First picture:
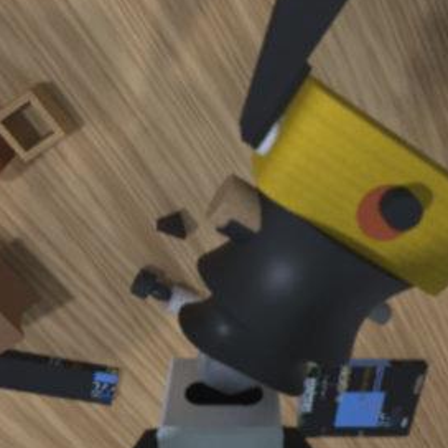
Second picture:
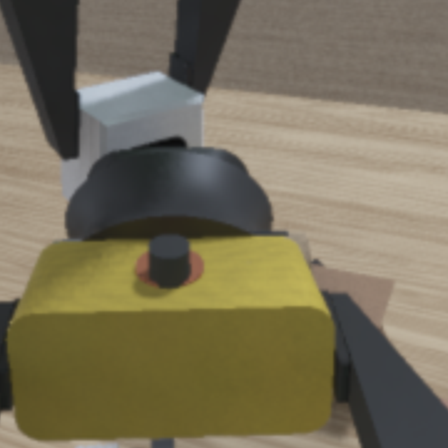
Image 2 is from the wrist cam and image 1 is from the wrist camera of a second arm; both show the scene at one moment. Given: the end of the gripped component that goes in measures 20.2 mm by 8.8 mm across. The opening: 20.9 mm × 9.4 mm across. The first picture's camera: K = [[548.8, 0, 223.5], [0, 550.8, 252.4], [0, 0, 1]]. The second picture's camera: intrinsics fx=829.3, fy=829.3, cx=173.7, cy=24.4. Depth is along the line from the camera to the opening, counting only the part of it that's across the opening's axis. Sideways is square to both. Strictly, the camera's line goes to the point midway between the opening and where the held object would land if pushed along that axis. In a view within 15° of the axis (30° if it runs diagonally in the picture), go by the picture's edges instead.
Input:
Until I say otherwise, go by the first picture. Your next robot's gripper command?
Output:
Swing the gripped component's back end 33° left, pivoting on its tip. Move the gripped component 1.9 mm right. Then slide it straight in.

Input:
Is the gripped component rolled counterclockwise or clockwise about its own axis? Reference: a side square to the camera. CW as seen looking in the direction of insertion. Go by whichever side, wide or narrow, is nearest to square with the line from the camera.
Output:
Counterclockwise
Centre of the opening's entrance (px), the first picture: (223,393)
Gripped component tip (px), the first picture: (216,382)
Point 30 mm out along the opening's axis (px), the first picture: (222,295)
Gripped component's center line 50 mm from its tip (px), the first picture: (334,235)
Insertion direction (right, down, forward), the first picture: [0.01, 0.88, 0.47]
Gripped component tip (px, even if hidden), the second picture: (167,163)
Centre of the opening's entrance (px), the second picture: (154,158)
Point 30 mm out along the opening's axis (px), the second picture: (228,207)
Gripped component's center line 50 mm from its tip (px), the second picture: (170,284)
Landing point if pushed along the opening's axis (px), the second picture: (160,158)
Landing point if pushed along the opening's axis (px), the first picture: (216,392)

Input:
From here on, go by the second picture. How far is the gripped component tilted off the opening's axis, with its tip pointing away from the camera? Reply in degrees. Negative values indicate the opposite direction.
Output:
+25

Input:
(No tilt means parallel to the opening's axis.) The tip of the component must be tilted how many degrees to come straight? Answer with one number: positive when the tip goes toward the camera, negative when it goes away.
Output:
+25°

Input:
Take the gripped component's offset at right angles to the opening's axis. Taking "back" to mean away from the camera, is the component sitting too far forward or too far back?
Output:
too far back

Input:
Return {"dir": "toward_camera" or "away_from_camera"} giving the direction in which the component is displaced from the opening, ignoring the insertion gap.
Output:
{"dir": "away_from_camera"}
